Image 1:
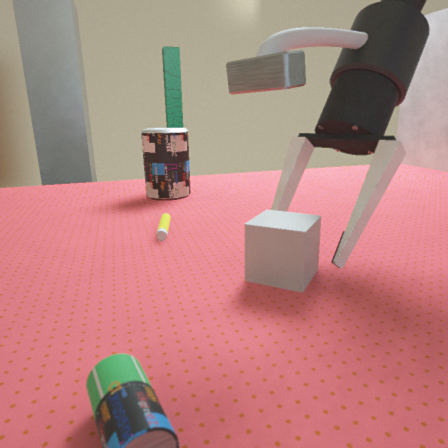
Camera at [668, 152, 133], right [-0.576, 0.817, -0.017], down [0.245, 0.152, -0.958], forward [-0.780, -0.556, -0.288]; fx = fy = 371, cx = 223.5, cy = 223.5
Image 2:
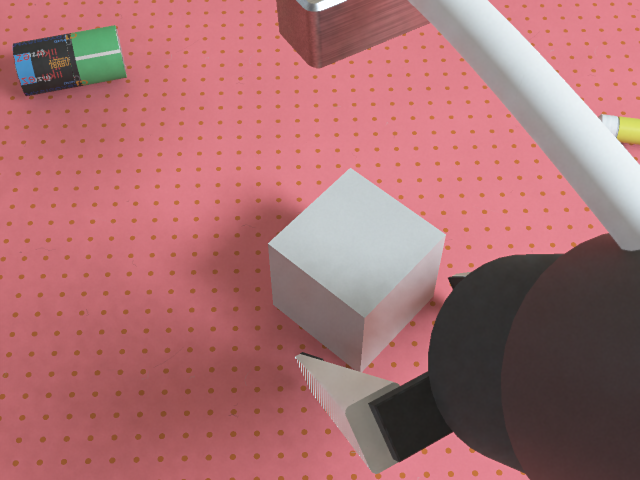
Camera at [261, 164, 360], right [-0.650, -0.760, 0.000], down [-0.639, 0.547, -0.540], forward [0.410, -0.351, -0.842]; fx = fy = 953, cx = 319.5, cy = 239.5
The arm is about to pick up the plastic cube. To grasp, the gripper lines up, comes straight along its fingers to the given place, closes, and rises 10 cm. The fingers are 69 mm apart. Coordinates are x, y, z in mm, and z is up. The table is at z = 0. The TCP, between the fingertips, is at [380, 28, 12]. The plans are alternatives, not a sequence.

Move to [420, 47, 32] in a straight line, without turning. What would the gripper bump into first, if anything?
The plastic cube

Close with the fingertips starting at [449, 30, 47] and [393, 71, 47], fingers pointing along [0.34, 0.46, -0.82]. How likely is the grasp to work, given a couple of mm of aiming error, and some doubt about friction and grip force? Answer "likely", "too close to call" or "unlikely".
unlikely

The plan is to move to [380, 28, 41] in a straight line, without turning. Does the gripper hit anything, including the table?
No

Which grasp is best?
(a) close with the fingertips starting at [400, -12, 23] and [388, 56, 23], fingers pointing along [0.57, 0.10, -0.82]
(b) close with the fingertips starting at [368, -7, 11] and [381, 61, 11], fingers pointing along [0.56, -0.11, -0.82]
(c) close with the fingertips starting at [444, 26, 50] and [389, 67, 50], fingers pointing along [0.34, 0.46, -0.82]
(a)

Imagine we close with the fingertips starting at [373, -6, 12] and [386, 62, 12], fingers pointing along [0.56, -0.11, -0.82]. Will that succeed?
No.

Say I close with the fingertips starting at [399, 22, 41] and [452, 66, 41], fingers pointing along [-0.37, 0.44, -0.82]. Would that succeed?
No

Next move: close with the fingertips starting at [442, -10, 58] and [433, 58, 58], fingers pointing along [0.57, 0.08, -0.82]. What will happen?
The fingers miss it, and close on air.

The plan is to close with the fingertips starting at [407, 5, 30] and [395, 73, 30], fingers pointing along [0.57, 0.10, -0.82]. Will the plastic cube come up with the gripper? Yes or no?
No
